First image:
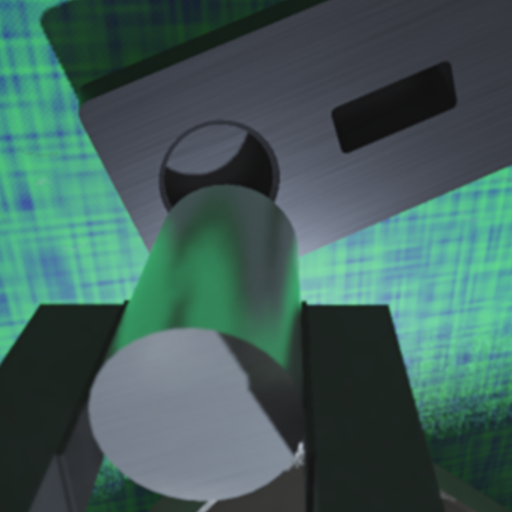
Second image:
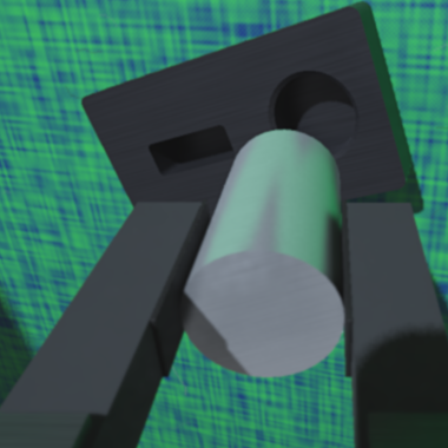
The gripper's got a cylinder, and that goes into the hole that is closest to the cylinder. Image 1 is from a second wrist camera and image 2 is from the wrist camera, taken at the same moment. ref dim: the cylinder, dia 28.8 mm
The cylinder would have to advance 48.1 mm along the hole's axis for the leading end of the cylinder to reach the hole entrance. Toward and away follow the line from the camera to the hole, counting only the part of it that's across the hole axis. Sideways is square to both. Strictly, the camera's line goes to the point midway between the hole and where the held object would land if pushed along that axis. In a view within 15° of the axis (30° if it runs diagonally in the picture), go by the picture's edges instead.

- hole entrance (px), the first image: (220, 182)
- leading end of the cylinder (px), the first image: (228, 253)
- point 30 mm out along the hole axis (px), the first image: (244, 227)
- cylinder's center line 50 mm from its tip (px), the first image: (202, 396)
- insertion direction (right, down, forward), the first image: [-0.26, -0.54, 0.80]
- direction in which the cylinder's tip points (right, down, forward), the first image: [-0.01, -0.52, 0.85]
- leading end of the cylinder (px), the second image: (285, 181)
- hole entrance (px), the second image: (312, 119)
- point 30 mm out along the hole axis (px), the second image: (283, 147)
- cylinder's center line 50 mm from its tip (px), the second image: (266, 298)
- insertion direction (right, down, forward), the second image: [0.25, -0.47, 0.85]
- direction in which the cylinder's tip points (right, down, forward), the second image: [-0.01, -0.52, 0.85]
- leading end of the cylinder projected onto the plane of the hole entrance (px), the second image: (332, 128)
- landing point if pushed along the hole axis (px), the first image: (194, 174)
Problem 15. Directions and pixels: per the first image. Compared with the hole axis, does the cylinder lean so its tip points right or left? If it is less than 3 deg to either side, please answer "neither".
right
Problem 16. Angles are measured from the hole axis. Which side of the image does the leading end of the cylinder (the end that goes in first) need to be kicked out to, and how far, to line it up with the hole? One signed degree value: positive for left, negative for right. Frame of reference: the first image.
13°
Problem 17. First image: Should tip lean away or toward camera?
toward
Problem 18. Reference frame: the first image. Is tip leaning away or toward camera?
away
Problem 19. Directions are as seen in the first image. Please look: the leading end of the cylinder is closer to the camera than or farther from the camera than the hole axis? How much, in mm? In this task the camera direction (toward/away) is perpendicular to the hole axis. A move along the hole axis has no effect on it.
closer, 5 mm
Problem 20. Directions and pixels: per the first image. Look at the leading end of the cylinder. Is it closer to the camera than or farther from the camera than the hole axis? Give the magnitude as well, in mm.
closer, 5 mm
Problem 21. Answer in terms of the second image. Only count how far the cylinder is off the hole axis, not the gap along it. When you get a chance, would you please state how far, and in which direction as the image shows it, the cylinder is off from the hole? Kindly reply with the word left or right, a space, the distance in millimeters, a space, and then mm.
right 7 mm
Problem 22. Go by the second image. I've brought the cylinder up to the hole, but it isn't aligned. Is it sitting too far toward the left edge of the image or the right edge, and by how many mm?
The right edge, 7 mm
